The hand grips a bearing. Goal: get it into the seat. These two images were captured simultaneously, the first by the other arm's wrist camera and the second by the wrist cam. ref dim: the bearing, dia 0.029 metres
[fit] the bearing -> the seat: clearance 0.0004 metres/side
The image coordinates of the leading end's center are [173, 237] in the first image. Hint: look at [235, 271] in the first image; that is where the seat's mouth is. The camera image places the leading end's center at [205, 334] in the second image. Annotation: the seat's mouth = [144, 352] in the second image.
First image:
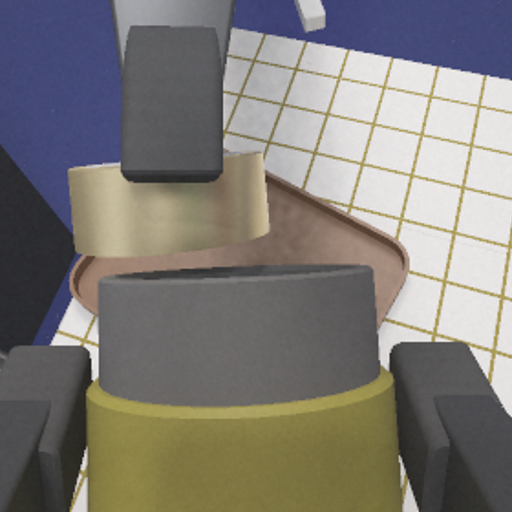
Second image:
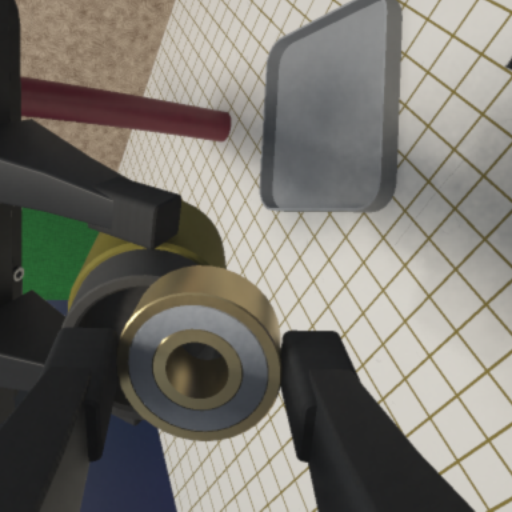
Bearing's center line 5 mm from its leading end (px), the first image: [170, 204]
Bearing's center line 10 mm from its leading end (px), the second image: [198, 364]
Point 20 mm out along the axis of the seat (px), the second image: [132, 426]
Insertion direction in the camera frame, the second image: [-0.03, -0.31, 0.95]
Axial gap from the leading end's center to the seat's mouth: 4.8 mm
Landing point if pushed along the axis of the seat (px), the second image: [205, 320]
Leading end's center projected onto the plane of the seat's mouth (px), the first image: [174, 270]
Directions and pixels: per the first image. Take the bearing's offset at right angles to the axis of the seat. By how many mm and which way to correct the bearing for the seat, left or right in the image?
8.5 mm right
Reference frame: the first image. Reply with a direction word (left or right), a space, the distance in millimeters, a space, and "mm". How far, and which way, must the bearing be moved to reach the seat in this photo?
right 8.5 mm
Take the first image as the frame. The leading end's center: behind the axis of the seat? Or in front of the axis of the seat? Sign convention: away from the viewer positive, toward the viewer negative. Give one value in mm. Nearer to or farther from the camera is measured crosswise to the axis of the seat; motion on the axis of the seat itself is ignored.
+11.9
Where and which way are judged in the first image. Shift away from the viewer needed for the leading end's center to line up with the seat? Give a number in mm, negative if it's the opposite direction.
-11.9
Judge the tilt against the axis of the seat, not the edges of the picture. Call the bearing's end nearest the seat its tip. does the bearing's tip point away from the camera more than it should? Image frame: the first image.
yes
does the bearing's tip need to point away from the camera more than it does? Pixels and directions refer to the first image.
no
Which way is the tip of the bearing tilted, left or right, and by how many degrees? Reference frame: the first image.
Right, 3 degrees
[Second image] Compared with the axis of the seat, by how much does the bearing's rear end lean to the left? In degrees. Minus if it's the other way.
+9
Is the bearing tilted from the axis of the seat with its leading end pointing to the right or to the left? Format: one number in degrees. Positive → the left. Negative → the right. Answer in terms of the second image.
-9
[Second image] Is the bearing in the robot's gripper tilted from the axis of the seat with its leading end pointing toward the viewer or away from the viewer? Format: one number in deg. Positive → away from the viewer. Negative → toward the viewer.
+3
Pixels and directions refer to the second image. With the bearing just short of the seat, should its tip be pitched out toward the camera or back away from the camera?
Out toward the camera
